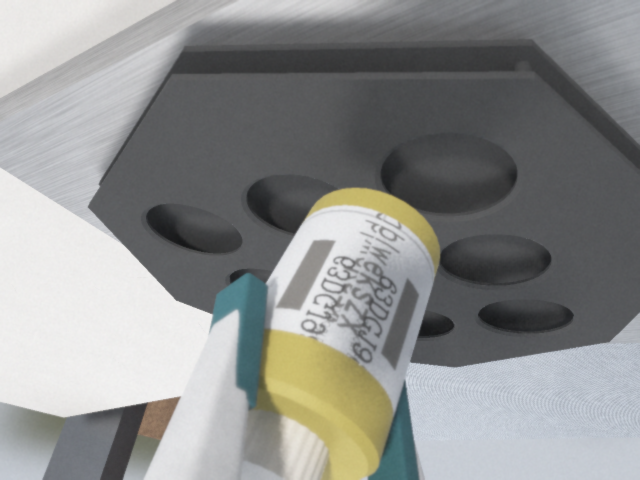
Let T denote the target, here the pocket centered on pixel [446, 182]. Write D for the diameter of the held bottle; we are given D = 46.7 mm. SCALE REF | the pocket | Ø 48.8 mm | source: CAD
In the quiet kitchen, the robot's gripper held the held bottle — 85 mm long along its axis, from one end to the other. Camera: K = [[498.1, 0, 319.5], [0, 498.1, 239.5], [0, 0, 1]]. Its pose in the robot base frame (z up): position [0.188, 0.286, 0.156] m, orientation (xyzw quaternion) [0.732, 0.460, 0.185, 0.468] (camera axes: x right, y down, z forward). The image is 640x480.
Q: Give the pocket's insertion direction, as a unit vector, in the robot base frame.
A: [0.00, 0.00, -1.00]
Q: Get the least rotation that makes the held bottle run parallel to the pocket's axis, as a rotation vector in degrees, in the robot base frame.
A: [-4, 18, 0]
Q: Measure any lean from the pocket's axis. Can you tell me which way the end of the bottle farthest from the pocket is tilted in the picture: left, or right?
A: Left
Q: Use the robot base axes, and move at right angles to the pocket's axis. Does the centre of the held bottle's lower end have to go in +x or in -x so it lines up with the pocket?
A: +x
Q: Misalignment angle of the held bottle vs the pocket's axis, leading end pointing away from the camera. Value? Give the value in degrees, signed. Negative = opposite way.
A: 15
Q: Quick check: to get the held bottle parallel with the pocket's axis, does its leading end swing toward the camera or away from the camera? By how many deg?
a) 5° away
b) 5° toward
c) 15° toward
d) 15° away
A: c
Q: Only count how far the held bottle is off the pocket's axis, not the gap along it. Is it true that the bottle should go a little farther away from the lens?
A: Yes
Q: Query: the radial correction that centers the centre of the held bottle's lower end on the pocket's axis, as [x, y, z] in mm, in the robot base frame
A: [12.8, 20.5, 0.0]
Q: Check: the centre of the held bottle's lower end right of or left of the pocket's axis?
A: Left
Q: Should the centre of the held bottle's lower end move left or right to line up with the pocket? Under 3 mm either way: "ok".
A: Right
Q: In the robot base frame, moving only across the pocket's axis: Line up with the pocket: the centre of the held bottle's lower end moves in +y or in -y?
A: +y
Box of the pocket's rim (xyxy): [380, 136, 517, 219]
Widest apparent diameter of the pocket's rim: 138 px
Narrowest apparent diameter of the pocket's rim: 82 px
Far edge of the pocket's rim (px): [440, 219]
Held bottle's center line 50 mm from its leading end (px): [319, 360]
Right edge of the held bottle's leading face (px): [434, 253]
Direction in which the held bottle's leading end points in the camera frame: [0.36, -0.66, 0.66]
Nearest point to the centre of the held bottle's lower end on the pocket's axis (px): [443, 250]
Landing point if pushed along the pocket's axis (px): [380, 173]
